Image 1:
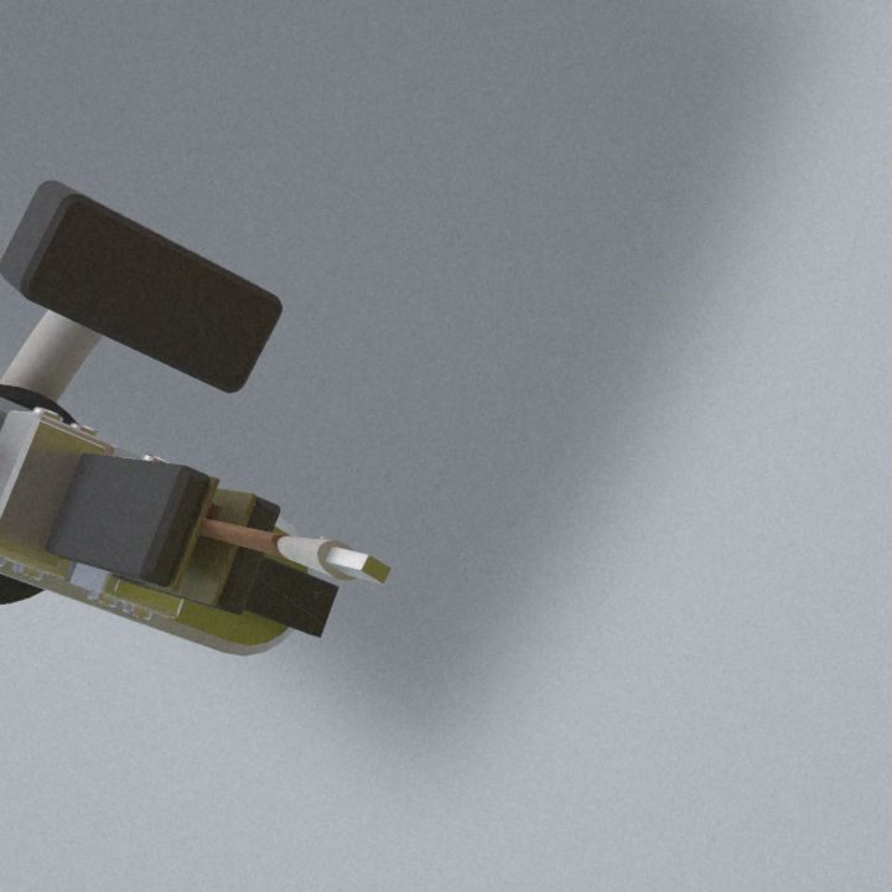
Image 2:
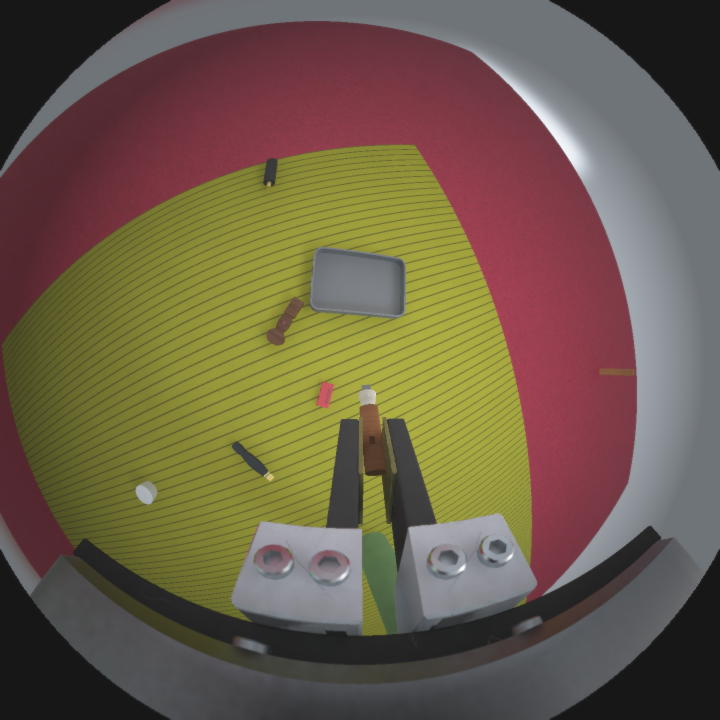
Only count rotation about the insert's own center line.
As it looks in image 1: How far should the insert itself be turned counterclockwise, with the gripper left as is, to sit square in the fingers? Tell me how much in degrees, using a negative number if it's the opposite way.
7
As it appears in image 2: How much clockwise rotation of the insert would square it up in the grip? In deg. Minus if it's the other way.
7
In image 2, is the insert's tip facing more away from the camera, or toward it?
away
